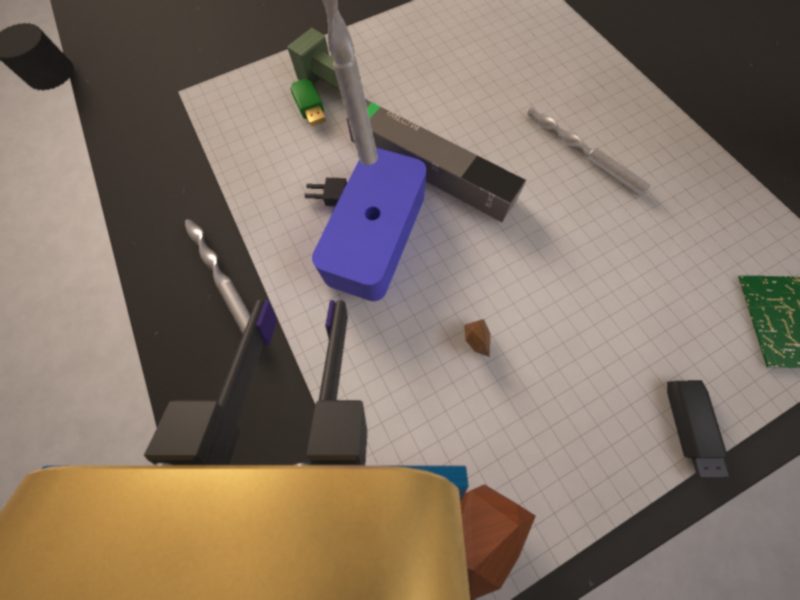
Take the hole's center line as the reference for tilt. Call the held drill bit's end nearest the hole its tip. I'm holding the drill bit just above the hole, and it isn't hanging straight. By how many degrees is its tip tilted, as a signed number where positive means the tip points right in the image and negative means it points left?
4°
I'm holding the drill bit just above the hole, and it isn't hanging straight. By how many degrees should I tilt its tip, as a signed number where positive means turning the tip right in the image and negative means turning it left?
-4°
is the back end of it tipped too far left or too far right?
left
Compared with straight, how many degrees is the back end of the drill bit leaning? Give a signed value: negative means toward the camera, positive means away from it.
+11°
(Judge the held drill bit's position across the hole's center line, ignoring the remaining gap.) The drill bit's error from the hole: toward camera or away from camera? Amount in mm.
Away from camera, 2.0 mm.
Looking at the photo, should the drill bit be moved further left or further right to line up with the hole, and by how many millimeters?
Further left, 2.6 mm
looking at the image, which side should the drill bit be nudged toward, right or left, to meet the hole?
left
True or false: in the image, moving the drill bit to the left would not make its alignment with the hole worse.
True
